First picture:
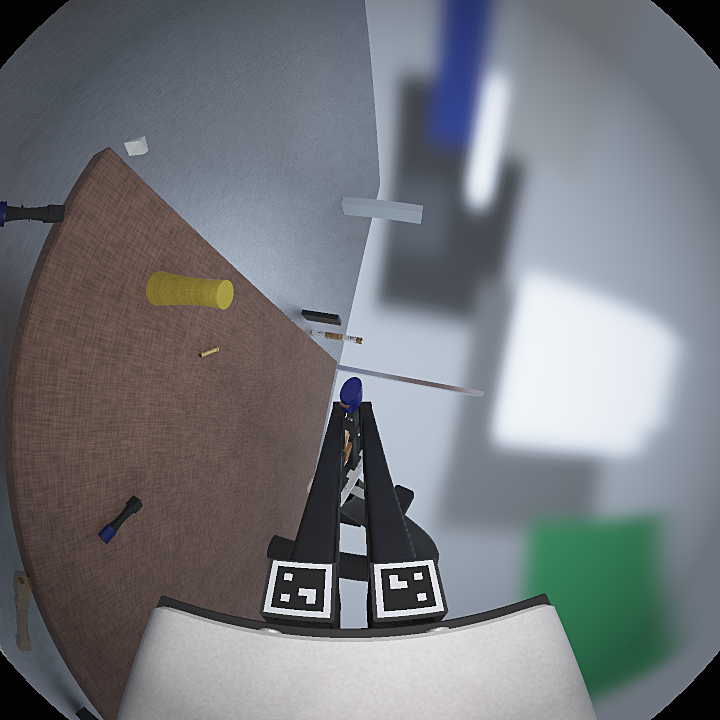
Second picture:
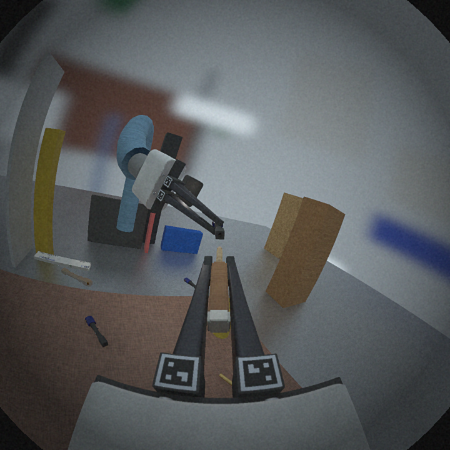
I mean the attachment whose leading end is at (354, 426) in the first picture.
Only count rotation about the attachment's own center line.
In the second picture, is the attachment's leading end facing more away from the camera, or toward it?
toward

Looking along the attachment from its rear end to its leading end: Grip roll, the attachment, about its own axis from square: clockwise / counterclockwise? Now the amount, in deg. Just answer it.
27° clockwise

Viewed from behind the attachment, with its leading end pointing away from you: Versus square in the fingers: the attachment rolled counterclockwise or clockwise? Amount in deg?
27° clockwise
